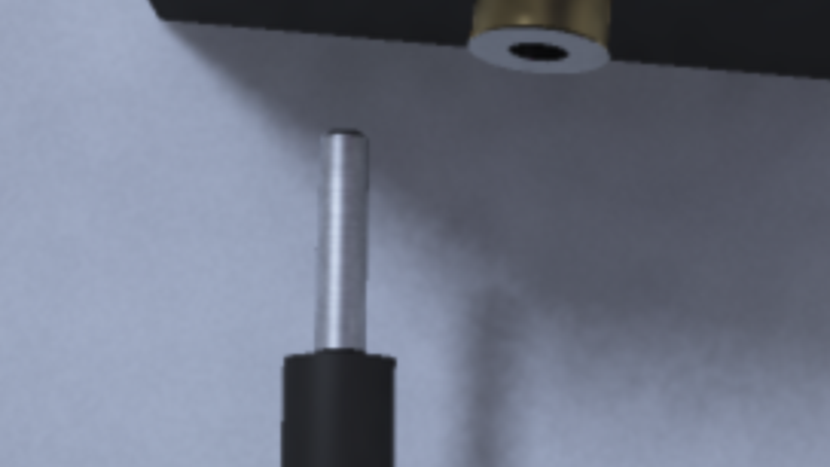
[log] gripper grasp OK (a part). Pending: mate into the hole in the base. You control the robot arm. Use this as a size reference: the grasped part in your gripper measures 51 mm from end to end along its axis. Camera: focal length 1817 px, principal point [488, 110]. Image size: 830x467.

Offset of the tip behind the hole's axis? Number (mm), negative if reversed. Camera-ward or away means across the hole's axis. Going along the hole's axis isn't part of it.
14.0

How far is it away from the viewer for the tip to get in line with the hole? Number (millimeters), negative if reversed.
-14.0

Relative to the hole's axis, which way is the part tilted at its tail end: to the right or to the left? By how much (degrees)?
Right, 5.4°

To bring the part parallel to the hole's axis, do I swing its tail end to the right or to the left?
Left

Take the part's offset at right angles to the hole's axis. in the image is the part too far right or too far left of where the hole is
too far left

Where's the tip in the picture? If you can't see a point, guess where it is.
[344, 133]

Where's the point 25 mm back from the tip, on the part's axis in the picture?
[337, 450]

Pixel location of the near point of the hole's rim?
[541, 42]

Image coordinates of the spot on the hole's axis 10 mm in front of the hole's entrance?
[526, 183]

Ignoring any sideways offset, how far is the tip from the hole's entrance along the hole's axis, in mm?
4.1 mm

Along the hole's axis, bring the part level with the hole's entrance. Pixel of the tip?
[350, 84]

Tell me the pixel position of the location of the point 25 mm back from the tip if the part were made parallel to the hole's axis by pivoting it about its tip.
[306, 448]

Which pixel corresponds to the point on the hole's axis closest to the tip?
[533, 104]
